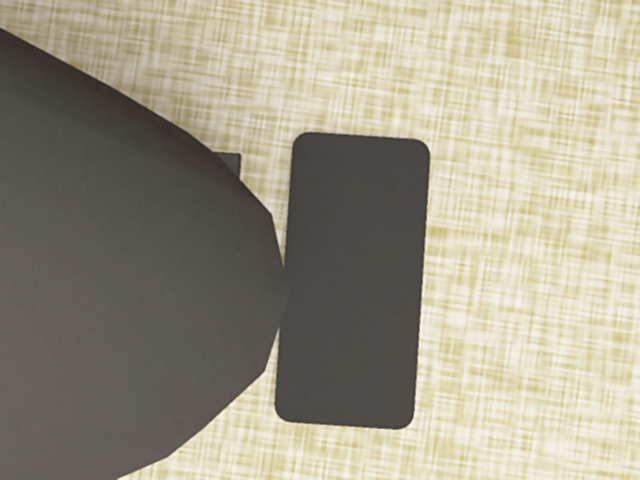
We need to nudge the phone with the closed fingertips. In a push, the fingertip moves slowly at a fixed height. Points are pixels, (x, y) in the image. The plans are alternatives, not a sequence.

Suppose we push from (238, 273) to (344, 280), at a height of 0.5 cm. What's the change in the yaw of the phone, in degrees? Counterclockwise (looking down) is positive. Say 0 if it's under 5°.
0

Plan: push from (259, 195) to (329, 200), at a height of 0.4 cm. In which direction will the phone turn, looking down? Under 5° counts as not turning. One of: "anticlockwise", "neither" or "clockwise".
clockwise

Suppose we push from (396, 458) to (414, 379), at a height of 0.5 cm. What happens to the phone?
It slides, and turns counterclockwise by about 10° (seen from above).

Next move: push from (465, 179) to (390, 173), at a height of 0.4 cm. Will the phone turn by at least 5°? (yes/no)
yes

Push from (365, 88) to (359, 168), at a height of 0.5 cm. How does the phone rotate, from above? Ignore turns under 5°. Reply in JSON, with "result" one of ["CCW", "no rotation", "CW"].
{"result": "no rotation"}

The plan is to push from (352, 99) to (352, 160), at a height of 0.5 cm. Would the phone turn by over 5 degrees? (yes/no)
no

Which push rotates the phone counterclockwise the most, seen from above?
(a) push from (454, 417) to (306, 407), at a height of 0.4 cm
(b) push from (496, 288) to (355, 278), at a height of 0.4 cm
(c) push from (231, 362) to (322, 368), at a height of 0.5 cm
(c)

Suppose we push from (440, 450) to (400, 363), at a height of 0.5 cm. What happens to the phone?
It slides, and turns clockwise by about 5° (seen from above).

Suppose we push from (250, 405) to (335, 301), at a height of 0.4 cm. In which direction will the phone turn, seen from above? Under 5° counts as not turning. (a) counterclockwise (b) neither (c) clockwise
a

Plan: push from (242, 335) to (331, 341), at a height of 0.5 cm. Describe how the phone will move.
It slides, and turns counterclockwise by about 20° (seen from above).

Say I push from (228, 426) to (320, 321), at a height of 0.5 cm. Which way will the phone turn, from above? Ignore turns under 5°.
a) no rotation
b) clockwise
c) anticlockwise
c

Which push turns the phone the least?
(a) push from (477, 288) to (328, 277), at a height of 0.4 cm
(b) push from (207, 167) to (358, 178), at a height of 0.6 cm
(a)
